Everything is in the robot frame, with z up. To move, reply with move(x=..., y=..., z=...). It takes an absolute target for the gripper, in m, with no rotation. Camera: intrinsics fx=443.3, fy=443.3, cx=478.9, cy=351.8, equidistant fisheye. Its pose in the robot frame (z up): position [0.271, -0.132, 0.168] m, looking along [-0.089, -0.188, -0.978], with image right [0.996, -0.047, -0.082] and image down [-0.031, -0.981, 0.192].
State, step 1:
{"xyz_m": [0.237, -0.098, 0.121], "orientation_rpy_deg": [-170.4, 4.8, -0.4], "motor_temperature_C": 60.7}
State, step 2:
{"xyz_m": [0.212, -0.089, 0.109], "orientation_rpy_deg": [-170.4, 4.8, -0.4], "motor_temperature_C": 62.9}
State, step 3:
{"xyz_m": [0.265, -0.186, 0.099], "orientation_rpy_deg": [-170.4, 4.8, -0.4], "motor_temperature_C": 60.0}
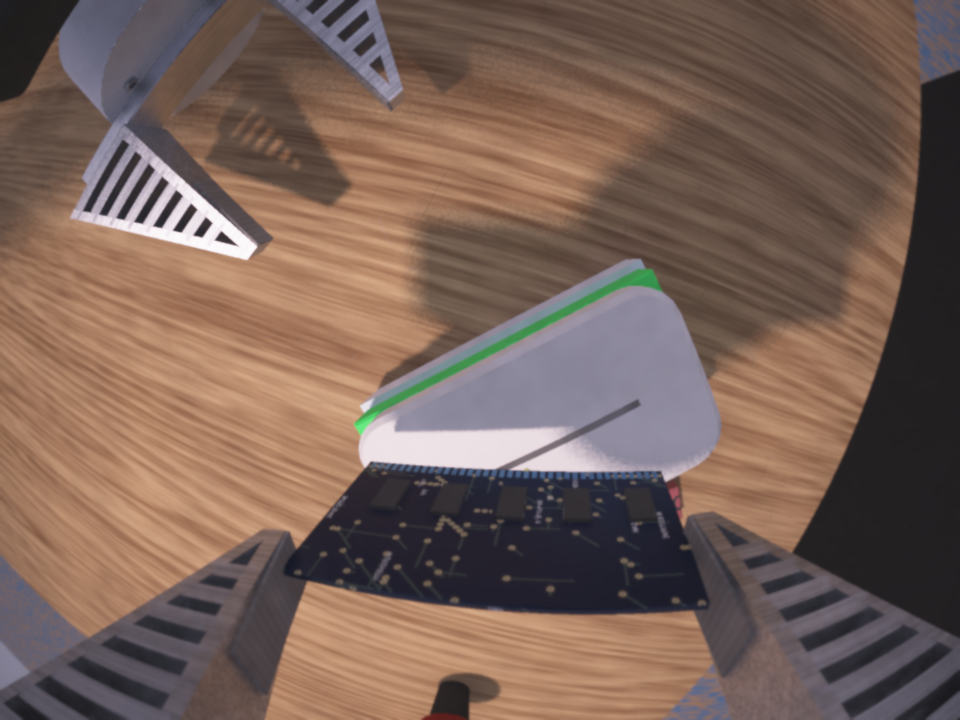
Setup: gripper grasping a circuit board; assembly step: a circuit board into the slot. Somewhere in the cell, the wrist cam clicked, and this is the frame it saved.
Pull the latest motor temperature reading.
60.0 C
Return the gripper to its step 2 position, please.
move(x=0.212, y=-0.089, z=0.109)
